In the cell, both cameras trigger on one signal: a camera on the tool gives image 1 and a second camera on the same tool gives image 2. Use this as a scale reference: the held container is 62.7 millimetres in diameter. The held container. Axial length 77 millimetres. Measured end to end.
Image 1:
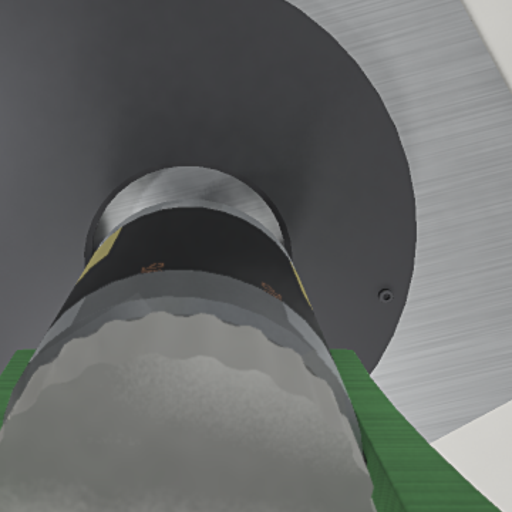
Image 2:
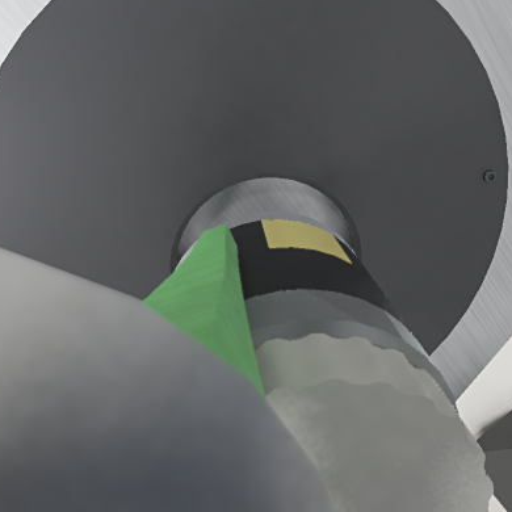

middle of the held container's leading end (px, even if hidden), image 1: [191, 301]
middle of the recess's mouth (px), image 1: [187, 263]
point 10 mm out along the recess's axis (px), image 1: [187, 275]
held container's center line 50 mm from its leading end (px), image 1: [182, 414]
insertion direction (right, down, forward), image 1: [0.02, -0.22, 0.98]
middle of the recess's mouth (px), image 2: [268, 266]
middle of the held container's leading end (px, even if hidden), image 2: [268, 303]
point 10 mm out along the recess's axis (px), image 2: [271, 279]
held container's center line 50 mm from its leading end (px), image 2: [293, 417]
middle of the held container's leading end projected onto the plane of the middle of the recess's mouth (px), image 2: [261, 272]
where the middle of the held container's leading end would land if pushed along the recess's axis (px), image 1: [191, 272]
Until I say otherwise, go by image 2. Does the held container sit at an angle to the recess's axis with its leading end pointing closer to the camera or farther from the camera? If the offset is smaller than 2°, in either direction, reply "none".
none
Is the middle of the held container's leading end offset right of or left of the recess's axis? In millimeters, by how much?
left, 3.0 mm
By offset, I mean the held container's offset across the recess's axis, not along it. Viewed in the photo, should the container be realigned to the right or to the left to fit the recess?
Right
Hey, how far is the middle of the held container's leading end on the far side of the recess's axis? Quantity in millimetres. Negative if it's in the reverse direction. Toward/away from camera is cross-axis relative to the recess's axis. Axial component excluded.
1.8
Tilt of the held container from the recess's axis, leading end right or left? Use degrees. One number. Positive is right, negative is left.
0
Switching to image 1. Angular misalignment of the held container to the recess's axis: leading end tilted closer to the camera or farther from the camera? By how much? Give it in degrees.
0°
